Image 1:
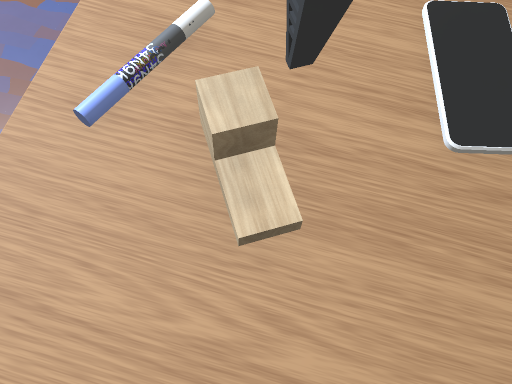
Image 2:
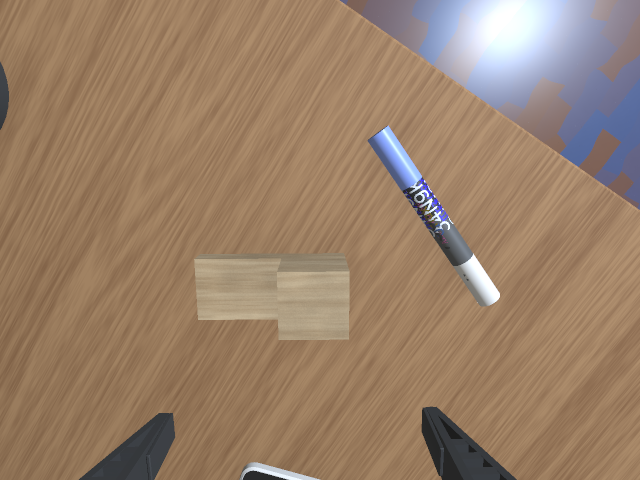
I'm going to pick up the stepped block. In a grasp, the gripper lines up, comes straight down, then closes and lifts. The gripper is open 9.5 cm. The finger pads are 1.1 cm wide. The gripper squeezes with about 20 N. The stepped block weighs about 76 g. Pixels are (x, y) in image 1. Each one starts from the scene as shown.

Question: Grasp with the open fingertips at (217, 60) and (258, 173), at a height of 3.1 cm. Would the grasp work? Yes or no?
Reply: Yes

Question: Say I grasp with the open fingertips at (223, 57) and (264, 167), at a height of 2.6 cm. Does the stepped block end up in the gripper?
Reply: Yes

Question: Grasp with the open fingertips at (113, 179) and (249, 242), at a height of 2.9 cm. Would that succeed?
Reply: No.
